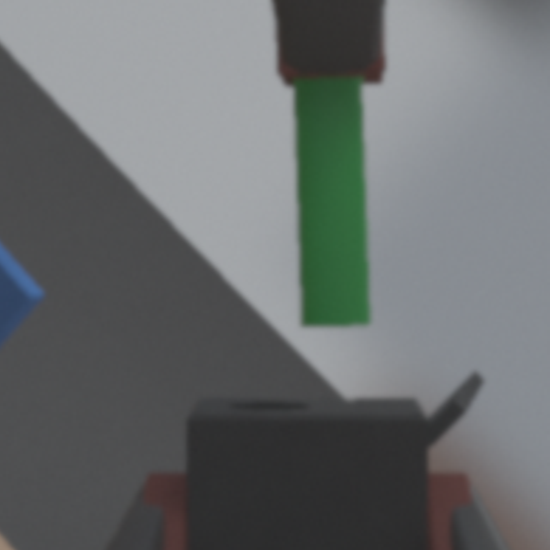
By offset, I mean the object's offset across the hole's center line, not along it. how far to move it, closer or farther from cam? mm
closer, 28.7 mm
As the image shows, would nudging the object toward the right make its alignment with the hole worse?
Yes
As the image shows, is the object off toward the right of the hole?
Yes
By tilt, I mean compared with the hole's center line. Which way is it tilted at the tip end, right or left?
right
